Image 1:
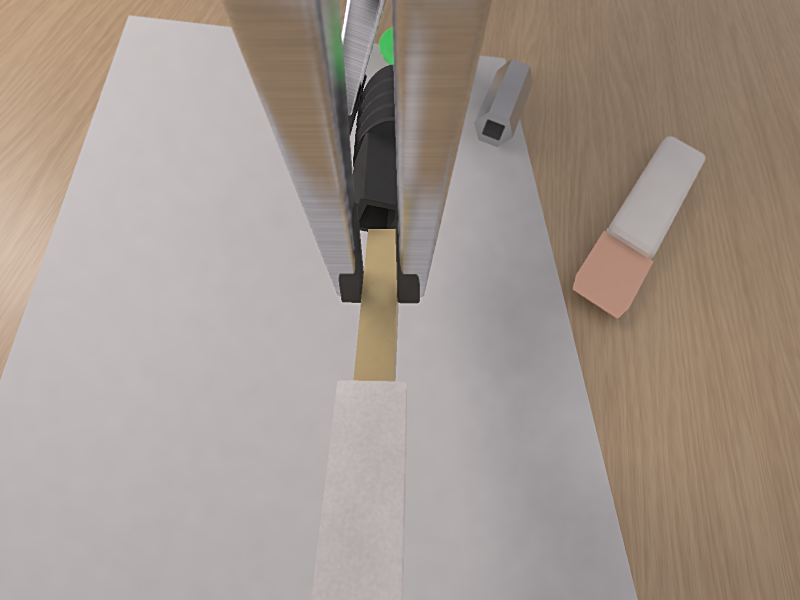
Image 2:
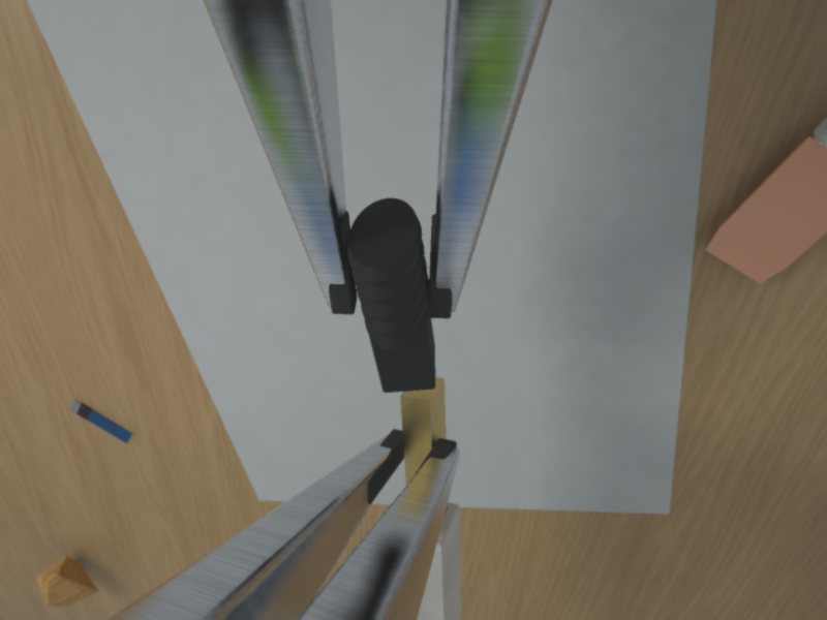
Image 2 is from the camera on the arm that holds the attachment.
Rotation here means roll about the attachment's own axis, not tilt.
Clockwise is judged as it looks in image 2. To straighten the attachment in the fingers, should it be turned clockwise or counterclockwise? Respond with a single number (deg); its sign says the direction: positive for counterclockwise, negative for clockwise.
-2
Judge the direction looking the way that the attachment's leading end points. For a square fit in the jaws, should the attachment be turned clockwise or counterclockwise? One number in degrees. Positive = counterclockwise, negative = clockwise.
-2
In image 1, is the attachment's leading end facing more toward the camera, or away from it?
Toward
